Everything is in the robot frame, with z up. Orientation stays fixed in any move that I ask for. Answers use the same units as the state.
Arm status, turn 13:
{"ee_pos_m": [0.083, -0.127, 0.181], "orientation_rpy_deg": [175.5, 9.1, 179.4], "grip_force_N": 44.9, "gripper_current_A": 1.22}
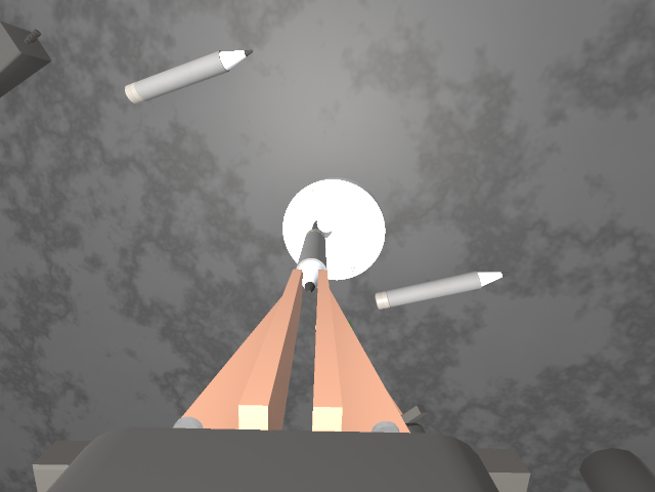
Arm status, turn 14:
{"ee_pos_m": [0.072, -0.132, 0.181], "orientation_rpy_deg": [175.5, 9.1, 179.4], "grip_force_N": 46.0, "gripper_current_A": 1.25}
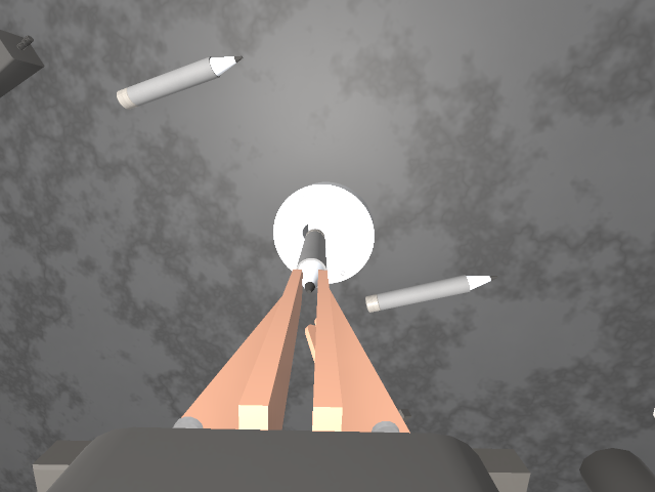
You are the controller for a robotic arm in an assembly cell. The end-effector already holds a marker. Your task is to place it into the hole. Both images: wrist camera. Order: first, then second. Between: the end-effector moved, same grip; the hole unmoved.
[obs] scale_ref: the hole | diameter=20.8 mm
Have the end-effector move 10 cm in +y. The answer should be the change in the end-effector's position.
[0.000, 0.100, 0.000]

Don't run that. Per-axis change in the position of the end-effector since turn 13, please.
[-0.011, -0.005, 0.000]
